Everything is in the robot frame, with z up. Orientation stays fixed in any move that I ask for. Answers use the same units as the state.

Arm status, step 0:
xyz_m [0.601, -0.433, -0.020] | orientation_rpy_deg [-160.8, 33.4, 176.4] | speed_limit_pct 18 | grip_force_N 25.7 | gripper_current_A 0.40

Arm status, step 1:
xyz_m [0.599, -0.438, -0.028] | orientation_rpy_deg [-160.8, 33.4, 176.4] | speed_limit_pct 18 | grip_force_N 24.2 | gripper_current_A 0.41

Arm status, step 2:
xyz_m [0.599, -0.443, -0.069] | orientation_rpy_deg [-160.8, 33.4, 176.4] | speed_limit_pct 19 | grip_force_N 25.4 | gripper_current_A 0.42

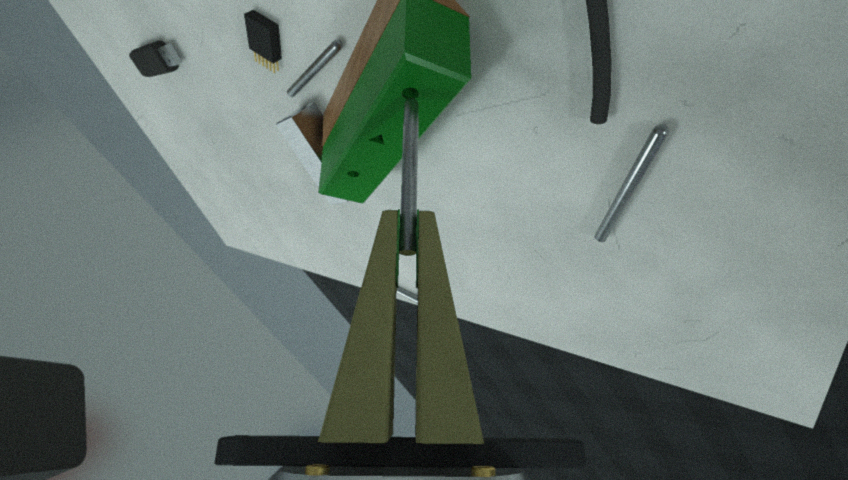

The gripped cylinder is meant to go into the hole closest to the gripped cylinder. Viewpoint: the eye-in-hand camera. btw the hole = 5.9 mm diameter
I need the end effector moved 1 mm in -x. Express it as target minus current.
[-0.001, 0.000, 0.000]
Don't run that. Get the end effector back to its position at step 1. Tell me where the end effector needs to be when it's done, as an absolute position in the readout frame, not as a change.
[0.599, -0.438, -0.028]
